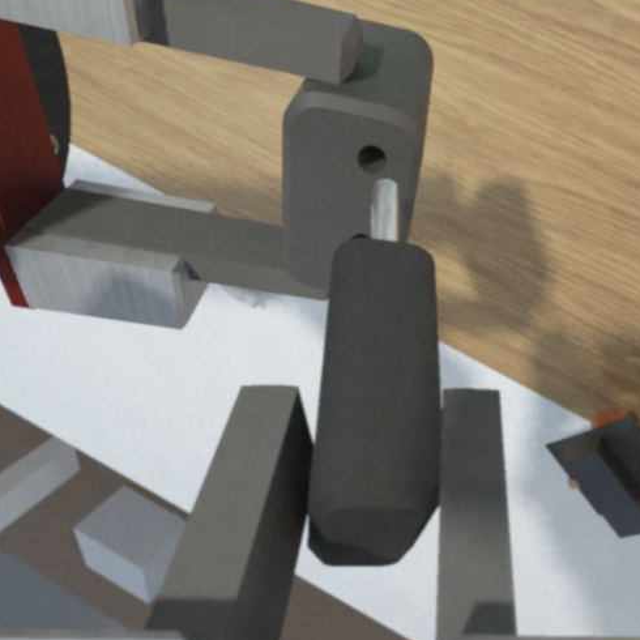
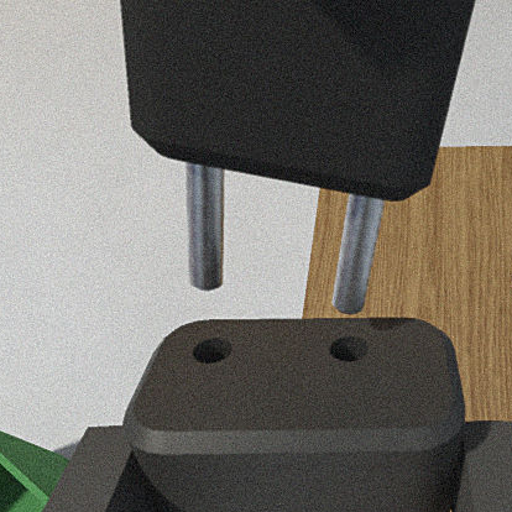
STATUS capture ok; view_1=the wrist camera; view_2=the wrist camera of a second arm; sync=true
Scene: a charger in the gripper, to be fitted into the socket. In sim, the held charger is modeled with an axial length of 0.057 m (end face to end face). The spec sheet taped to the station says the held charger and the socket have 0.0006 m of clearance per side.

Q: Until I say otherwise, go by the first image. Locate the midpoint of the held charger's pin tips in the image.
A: (379, 226)
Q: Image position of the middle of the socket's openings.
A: (367, 205)
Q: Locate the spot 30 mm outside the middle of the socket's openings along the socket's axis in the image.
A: (342, 301)
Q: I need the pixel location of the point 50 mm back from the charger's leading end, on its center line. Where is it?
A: (370, 486)
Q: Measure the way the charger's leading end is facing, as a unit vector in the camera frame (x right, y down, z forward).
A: [-0.06, -0.82, 0.57]
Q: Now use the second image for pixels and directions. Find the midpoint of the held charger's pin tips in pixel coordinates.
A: (277, 296)
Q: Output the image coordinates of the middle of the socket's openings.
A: (280, 349)
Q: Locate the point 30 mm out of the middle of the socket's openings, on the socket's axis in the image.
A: (240, 121)
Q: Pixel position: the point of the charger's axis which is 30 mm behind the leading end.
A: (300, 37)
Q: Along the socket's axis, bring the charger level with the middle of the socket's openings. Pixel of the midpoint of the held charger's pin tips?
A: (284, 335)
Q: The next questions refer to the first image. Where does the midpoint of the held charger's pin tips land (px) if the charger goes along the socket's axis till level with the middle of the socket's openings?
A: (383, 208)
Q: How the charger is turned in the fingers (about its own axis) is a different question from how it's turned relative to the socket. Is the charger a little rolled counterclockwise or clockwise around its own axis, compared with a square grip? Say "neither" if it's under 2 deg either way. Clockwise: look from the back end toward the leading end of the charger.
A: clockwise
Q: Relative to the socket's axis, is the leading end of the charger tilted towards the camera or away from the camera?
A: towards
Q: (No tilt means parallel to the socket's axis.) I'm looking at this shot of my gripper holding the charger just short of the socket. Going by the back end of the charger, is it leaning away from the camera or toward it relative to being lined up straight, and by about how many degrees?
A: Away from the camera, 11°
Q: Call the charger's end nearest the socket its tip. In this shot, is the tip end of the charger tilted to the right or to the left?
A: It's tilted to the left.
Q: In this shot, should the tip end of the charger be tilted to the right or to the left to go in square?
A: It should be tilted to the right.
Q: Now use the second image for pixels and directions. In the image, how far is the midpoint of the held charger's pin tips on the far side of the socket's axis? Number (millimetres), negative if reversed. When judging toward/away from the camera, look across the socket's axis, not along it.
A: 3
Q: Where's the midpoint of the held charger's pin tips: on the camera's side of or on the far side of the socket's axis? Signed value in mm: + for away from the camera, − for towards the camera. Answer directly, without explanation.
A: 3
